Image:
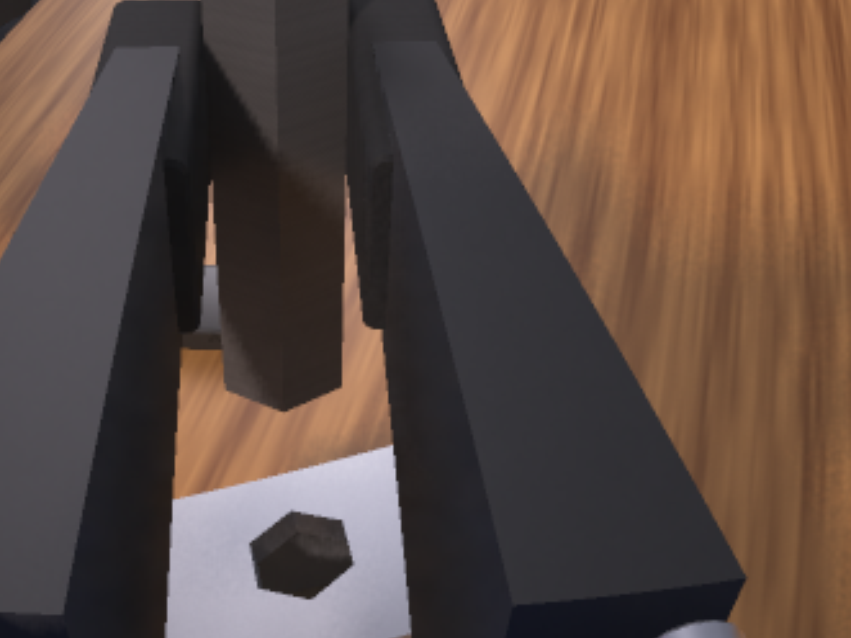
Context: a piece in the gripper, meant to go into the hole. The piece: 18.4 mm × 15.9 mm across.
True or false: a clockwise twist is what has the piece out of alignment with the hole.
True
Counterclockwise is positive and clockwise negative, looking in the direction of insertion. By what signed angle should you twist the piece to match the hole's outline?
+9°
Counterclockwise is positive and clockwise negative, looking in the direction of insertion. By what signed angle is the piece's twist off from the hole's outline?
-9°
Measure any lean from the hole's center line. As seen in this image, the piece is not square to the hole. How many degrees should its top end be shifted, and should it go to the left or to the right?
10 degrees, to the left
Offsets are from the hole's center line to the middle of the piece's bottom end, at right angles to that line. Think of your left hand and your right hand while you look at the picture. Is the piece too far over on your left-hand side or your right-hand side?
It's too far over on the right-hand side.
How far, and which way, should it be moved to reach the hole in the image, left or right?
5.6 mm left
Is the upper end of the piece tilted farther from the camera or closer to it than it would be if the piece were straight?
farther
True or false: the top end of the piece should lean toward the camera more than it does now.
True
